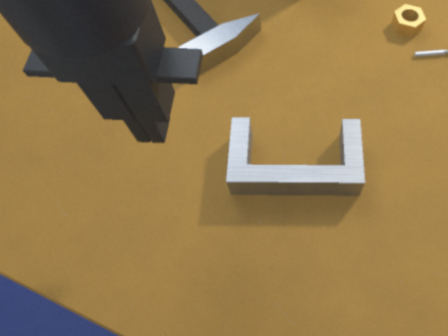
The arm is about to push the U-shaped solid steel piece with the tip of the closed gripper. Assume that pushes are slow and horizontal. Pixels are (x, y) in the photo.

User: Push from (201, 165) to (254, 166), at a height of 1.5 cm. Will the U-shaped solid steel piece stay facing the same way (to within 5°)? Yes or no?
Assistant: Yes
